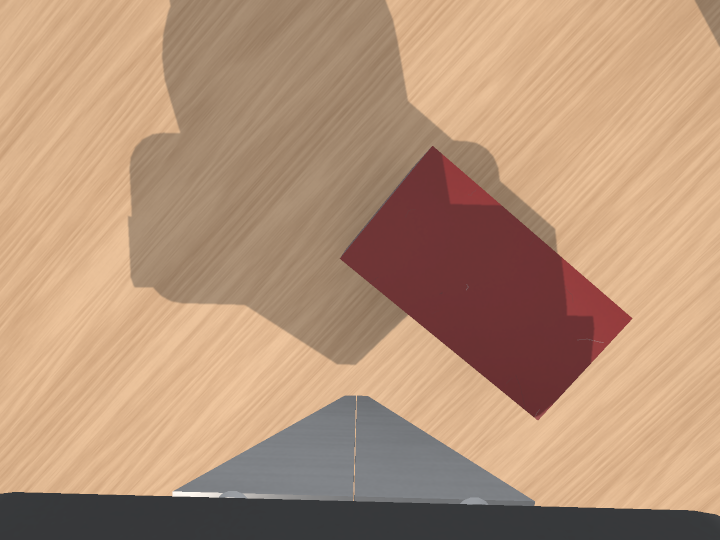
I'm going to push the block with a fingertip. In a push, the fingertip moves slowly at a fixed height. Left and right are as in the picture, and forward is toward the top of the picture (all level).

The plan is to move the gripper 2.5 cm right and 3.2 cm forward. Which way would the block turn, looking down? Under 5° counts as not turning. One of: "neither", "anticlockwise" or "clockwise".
neither
